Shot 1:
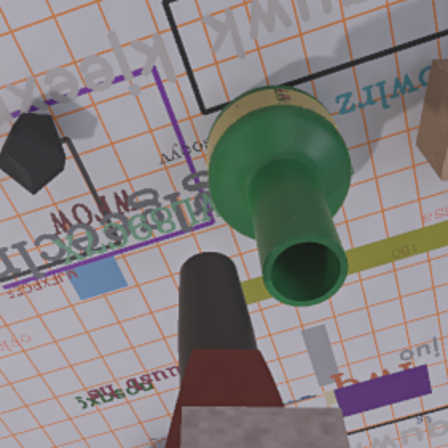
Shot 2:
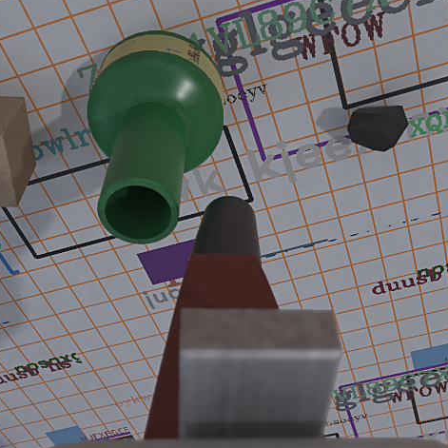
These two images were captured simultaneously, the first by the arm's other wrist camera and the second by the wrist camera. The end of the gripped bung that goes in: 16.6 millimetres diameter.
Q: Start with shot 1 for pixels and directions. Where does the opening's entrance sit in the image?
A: (305, 272)

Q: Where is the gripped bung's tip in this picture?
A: (208, 274)

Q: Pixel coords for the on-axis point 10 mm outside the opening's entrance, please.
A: (311, 296)

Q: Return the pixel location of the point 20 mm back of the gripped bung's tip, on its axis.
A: (215, 334)

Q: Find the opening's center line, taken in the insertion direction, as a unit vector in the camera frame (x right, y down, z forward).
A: [-0.09, -0.60, 0.79]

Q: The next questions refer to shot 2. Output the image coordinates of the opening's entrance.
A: (138, 213)

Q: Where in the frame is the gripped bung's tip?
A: (229, 219)

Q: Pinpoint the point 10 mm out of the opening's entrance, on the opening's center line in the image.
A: (133, 236)

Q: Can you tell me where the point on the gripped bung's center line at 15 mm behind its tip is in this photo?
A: (226, 248)

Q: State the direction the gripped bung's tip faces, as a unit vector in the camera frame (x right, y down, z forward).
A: [0.01, -0.48, 0.88]

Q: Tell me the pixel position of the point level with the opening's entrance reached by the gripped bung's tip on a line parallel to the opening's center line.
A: (229, 216)

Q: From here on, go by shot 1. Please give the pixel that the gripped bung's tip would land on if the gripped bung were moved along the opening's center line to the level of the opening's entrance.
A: (208, 271)

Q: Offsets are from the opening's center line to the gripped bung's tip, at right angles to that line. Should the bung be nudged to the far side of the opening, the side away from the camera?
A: Yes

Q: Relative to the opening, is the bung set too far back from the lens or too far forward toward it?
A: Too far forward toward the lens, 5.0 mm.

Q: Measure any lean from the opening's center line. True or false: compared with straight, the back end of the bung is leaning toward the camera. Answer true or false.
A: false

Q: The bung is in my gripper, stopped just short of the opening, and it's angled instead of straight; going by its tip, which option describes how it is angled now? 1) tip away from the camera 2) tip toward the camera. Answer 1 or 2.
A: 2

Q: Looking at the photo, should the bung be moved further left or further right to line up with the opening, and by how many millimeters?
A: Further right, 23.1 mm

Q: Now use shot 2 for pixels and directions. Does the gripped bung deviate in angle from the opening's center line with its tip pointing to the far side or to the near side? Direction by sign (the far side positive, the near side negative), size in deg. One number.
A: 8.2

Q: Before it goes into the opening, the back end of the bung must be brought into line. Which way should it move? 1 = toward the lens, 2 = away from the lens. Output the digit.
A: 2
